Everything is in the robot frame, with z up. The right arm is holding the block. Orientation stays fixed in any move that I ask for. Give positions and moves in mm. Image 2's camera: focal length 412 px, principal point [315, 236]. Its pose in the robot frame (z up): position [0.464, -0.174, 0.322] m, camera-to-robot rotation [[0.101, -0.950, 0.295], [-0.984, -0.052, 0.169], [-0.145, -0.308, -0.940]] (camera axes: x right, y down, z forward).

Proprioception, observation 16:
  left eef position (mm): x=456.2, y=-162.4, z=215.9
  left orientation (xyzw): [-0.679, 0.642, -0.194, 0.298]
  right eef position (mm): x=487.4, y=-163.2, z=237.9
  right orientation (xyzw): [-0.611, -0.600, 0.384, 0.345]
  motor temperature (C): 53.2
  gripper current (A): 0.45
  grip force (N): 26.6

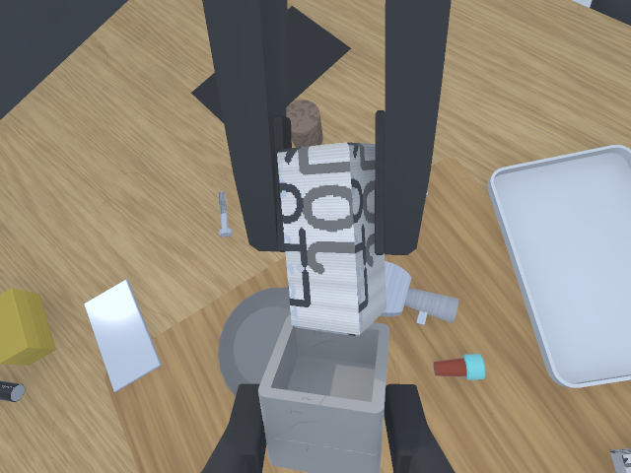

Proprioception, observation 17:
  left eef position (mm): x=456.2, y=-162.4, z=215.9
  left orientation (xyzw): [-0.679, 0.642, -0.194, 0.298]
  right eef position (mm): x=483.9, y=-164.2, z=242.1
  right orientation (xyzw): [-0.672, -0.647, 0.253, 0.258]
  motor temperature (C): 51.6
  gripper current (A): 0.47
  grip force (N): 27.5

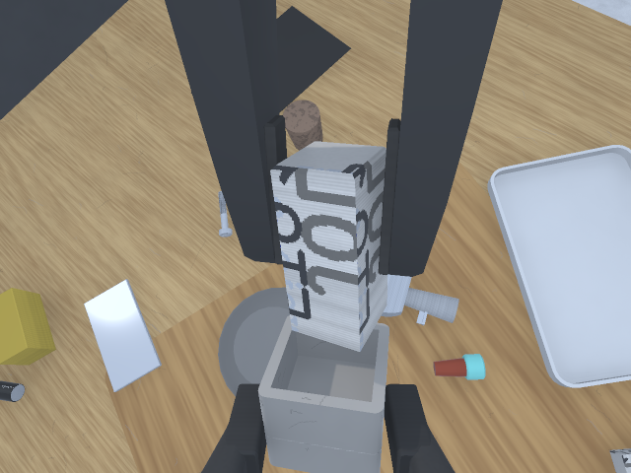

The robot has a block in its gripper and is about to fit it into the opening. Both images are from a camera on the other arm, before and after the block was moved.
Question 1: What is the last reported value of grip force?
27.5 N
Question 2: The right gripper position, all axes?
x=483.9, y=-164.2, z=242.1
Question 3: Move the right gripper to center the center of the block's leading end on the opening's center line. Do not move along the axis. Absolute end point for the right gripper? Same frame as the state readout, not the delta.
x=480.9, y=-161.9, z=244.8
